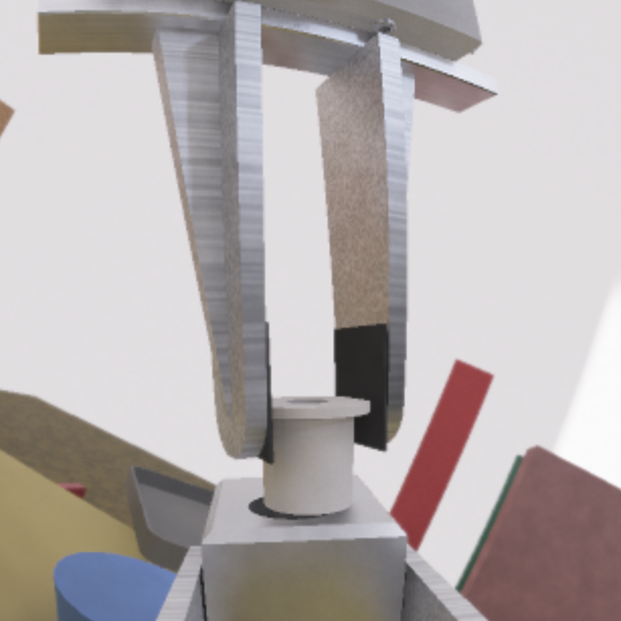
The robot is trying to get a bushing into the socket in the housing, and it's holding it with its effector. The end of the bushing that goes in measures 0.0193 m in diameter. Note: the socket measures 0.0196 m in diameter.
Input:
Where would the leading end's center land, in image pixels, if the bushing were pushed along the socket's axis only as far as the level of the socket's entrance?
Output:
(308, 504)

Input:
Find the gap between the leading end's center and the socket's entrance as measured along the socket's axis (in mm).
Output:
0.8 mm

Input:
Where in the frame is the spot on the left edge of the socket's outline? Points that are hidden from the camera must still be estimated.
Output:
(248, 505)

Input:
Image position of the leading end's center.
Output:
(308, 501)

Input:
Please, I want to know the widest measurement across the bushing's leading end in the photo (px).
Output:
88 px

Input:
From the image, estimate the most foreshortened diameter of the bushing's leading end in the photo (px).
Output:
25 px

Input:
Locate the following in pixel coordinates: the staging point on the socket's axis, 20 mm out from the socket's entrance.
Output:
(291, 413)

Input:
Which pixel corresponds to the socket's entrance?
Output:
(293, 505)

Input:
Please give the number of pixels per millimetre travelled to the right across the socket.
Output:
4.6

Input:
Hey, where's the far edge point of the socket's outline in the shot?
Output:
(293, 493)
